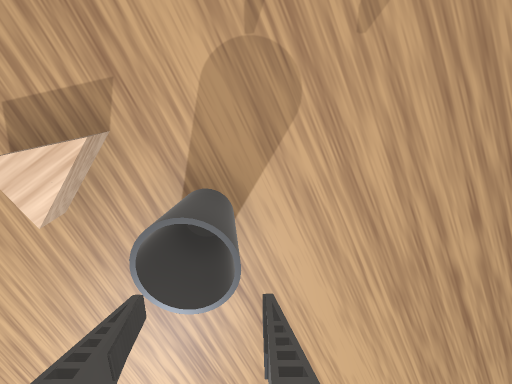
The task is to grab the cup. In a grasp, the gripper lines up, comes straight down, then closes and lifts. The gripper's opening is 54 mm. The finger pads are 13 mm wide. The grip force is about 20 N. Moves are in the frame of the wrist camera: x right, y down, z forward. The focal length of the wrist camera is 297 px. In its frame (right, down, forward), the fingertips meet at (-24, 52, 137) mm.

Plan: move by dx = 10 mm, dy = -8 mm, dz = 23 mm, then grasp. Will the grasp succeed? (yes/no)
no

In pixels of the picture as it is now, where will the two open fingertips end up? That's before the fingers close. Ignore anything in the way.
(179, 274) and (279, 273)

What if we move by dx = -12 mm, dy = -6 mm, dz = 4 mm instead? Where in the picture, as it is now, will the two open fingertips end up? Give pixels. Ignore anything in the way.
(122, 289) and (236, 288)

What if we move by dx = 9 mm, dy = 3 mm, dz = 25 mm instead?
(178, 294) and (277, 293)

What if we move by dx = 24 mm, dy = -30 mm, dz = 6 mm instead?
(200, 238) and (312, 237)

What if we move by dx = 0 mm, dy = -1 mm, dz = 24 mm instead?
(161, 287) and (261, 286)
